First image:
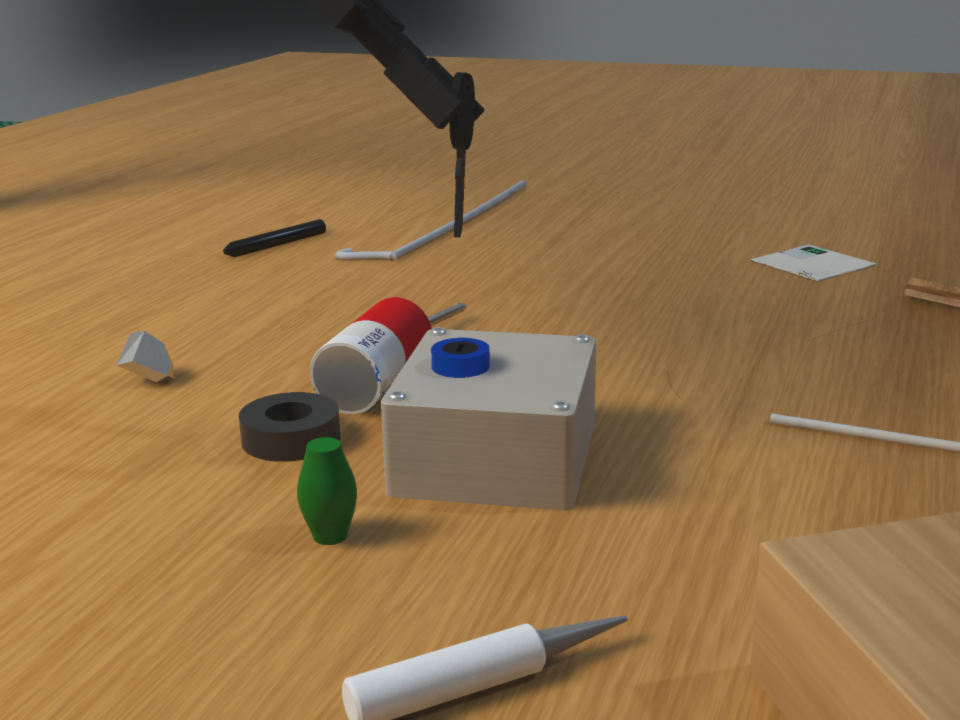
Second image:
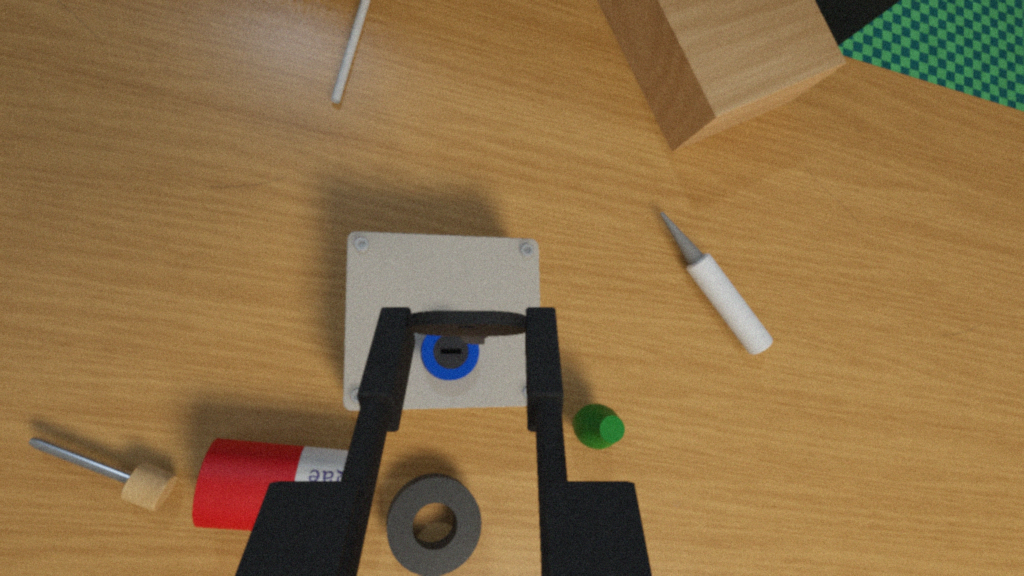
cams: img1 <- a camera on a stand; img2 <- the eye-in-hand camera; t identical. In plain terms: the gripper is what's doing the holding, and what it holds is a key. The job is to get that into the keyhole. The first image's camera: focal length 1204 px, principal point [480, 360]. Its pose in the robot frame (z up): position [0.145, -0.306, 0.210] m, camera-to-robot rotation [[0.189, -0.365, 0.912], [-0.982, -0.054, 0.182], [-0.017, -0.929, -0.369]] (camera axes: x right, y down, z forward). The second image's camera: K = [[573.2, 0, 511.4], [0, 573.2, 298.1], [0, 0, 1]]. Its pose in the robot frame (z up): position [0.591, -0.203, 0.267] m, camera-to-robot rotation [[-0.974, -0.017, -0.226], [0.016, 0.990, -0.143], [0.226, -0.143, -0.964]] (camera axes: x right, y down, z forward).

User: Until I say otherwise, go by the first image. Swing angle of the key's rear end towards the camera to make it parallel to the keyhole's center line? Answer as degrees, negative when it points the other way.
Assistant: 13
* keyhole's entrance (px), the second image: [451, 351]
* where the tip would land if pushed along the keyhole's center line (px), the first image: [460, 351]
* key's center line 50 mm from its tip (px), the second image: [466, 322]
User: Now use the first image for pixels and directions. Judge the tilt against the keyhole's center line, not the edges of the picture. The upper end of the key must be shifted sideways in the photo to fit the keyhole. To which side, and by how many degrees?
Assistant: Left, 4°
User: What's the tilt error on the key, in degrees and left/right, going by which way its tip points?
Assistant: 4° left
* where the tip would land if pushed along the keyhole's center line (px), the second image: [459, 349]
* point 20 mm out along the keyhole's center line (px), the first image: [459, 298]
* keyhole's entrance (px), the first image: [460, 347]
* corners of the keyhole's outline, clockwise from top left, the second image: [440, 348], [461, 348], [461, 353], [440, 354]
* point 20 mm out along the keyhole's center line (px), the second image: [458, 348]
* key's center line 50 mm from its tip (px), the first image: [463, 97]
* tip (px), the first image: [457, 237]
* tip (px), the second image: [479, 341]
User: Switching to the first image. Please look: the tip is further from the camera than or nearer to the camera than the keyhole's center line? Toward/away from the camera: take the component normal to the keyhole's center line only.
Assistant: nearer
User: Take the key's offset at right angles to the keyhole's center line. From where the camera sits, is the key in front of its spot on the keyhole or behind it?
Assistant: in front
